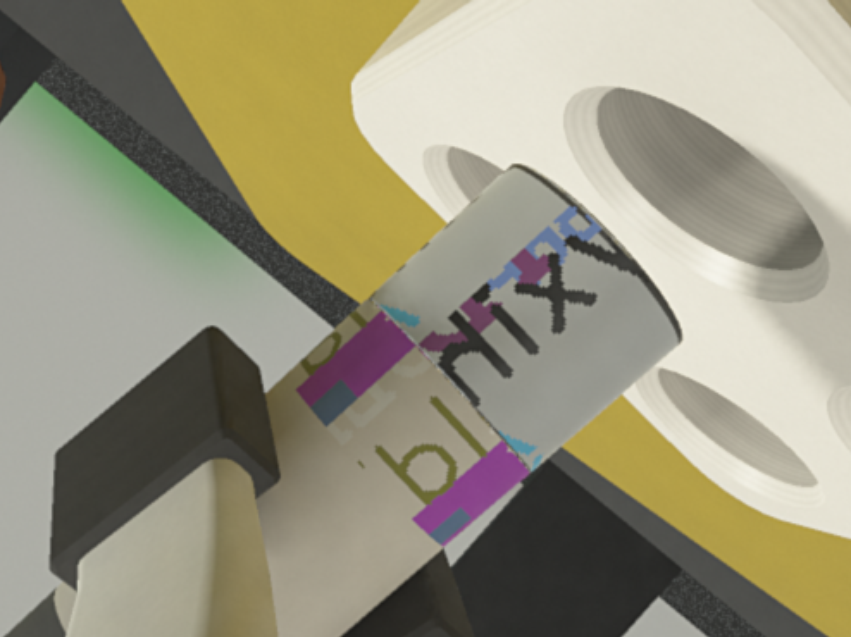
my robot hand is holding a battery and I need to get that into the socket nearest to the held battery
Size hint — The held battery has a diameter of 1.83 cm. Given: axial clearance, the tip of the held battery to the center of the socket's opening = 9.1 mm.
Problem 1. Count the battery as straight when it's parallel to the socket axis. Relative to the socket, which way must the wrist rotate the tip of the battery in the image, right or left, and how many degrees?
Left, 7.4 degrees
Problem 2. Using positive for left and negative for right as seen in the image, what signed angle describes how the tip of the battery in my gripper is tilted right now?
-7.4°
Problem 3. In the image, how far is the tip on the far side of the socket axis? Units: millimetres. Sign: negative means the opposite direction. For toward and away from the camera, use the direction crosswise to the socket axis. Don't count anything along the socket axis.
-4.9
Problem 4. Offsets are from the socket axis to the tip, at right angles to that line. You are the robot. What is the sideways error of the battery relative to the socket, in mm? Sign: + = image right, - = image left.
-2.5 mm
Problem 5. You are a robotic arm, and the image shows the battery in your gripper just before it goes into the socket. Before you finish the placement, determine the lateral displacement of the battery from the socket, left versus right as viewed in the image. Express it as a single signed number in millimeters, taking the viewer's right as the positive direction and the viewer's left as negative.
-2.5 mm
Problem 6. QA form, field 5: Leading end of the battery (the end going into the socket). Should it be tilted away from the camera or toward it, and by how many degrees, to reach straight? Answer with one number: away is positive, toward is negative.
9.0°
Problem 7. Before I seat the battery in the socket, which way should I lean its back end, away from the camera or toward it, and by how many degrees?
Toward the camera, by 9.0 degrees.
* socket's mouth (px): [688, 198]
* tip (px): [598, 250]
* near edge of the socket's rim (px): [731, 153]
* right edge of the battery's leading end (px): [684, 339]
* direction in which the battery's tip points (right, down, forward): [0.72, -0.66, -0.21]
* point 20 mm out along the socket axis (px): [517, 392]
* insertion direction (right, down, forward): [0.66, -0.75, -0.04]
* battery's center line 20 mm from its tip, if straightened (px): [420, 453]
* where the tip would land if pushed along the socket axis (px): [680, 157]
